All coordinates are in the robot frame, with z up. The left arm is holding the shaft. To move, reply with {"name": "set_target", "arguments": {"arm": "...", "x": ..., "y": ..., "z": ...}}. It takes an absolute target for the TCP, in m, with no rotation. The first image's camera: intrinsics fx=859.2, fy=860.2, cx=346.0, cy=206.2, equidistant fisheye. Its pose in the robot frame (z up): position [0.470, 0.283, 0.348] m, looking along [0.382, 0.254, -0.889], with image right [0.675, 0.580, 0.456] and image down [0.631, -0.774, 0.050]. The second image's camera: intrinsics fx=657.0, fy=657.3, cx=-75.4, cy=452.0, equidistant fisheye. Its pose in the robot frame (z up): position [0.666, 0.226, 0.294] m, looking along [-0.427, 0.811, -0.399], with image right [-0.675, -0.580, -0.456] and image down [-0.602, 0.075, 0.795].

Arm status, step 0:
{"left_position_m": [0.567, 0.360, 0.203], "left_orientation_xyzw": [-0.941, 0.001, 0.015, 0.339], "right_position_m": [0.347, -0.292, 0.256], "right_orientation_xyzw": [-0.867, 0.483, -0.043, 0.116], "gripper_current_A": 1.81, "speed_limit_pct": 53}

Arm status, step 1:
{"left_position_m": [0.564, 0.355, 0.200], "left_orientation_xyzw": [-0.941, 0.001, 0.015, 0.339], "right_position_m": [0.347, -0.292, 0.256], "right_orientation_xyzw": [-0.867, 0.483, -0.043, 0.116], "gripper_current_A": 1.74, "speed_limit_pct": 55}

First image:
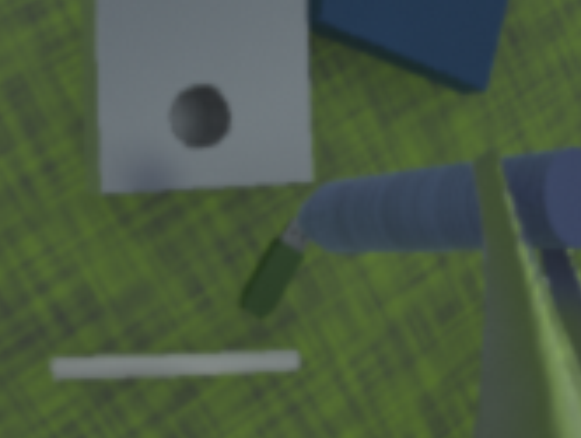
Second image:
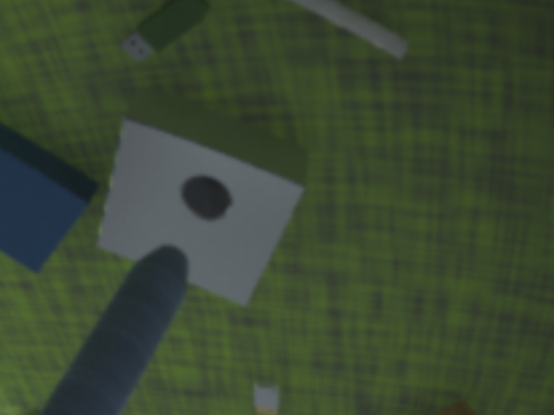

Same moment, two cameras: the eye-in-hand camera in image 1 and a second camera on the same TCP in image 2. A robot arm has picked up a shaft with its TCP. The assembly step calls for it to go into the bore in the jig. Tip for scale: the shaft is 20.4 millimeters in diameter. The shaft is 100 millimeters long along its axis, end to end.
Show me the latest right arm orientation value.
[-0.867, 0.483, -0.043, 0.116]
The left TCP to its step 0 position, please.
{"name": "set_target", "arguments": {"arm": "left", "x": 0.567, "y": 0.360, "z": 0.203}}
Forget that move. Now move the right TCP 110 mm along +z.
{"name": "set_target", "arguments": {"arm": "right", "x": 0.347, "y": -0.292, "z": 0.366}}
